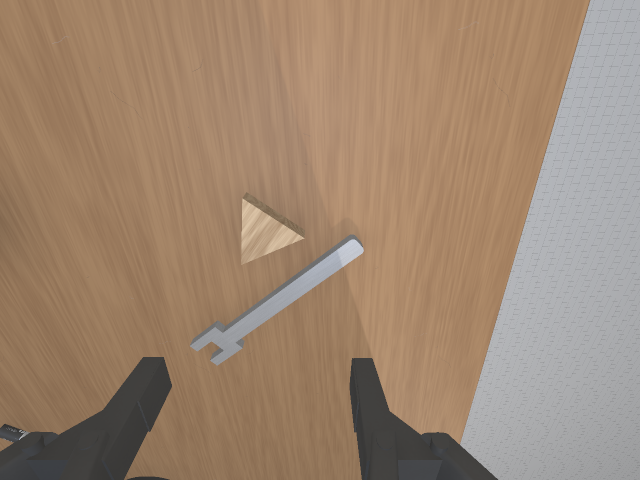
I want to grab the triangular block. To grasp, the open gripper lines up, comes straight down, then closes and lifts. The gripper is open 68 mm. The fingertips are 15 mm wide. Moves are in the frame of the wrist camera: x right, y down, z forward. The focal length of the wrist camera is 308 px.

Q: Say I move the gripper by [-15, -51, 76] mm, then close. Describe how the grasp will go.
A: A finger catches its edge, and pushes it aside.

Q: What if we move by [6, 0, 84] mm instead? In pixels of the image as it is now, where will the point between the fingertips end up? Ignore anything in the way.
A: [294, 316]

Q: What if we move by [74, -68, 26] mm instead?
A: [433, 200]

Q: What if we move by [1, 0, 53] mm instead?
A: [279, 330]

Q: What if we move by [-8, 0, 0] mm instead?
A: [237, 372]
